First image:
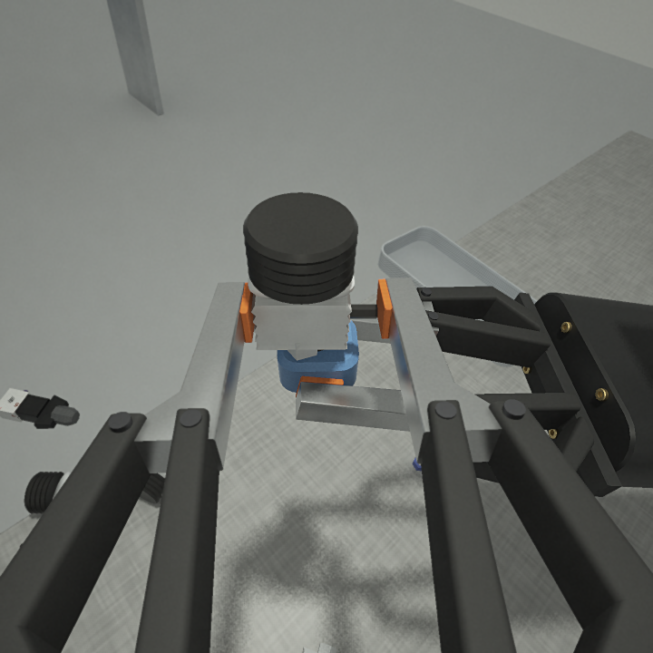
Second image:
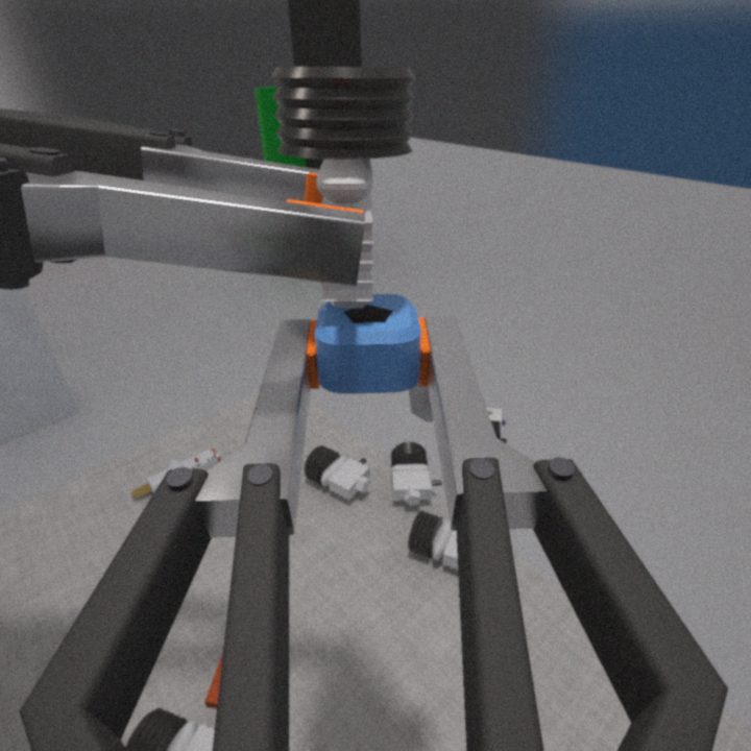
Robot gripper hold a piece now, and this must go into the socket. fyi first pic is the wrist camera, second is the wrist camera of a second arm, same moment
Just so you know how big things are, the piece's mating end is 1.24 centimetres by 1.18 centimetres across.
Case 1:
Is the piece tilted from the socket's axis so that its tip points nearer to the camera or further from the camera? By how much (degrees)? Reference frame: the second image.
1° further
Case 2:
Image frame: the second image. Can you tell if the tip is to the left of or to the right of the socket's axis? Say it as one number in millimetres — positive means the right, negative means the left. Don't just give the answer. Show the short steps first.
Tip at (349, 301), socket at (368, 314)
Gap along the axis ≈ 0.8 mm
Pushed straight in, it lands at (349, 303)
Its miss has a component of 18.9 px to the left
Scale that way ≈ 3.78 px/mm
Offset = 18.9 / 3.78 = 5.0 mm
=> -5.0
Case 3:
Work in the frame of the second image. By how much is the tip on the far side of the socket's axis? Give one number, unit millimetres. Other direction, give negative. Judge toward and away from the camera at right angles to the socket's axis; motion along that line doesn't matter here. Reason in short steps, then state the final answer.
The second image: tip at (349, 301), socket at (368, 314)
The first image: tip at (302, 347), socket at (323, 337)
Let g be the gap along the axis, d the offset away from the second image's camera, and s the offset to the right in the second image
s ≈ -5.0 mm
In the second image it looks 3.7 mm out along the axis: 0.92 g + 0.38 d + 0.01 s = 3.7
In the first image it looks -7.5 mm across the axis (right is positive): -1.0 d - 0.06 s = -7.5
Solving: g = 0.9 mm, d = 7.8 mm
=> 7.8
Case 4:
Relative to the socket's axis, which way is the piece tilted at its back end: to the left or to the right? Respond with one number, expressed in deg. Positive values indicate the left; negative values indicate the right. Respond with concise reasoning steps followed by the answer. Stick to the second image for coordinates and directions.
Tip at (349, 301)
50 mm back along its center line: (344, 88)
If it were straight, that would be at (340, 88)
The difference has a component of 4.2 px to the right
At about 4.54 px/mm, that's 4.2 / 4.54 = 0.9 mm
Its back end leans asin(0.9 / 50) = 1° that way, so its tip points to the left
=> -1
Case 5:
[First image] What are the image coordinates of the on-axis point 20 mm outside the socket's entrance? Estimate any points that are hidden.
(323, 299)
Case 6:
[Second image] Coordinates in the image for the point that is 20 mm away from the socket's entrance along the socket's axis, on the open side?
(366, 236)
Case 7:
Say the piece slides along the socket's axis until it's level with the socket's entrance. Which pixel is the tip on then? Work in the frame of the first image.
(302, 348)
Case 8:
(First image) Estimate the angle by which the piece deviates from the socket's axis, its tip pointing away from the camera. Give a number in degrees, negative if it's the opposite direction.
-1
